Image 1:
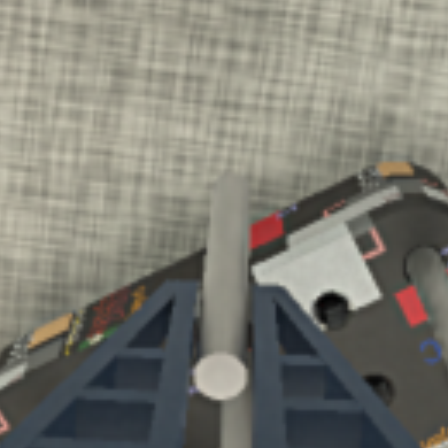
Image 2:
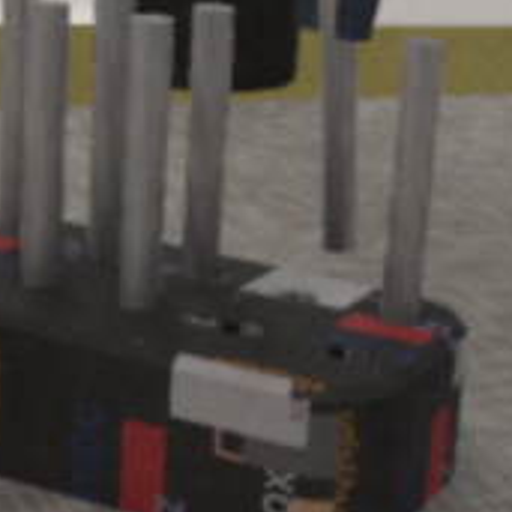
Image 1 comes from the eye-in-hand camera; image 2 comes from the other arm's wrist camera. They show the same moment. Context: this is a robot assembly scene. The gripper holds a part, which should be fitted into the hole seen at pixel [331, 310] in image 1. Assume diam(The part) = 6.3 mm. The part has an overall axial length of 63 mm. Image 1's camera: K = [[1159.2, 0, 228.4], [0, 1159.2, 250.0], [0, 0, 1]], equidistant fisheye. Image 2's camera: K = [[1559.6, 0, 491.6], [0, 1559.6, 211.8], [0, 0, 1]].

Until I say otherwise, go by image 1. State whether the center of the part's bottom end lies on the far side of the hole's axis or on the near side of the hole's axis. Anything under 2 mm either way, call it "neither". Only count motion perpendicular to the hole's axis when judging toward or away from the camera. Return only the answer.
near side
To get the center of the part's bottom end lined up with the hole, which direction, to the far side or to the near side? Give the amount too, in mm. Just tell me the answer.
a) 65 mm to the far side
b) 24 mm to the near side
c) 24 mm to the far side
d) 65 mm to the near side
c
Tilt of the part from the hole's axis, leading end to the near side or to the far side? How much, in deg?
near side, 5°
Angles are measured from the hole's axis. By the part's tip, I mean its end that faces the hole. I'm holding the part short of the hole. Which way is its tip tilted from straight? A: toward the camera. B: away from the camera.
A
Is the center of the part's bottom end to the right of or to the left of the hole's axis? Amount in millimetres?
left, 14 mm
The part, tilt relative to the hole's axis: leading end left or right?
right
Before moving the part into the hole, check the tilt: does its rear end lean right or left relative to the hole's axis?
left
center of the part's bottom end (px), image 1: [231, 190]
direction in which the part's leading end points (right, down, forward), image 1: [0.02, -0.40, 0.92]
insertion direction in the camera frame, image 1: [0.00, -0.32, 0.95]
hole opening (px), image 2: [297, 295]
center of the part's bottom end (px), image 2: [339, 247]
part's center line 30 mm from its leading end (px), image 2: [338, 83]
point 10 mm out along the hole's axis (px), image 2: [301, 235]
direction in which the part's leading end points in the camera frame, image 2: [-0.02, 0.95, 0.30]
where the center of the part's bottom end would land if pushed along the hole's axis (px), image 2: [339, 249]
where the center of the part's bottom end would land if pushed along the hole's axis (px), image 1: [231, 189]
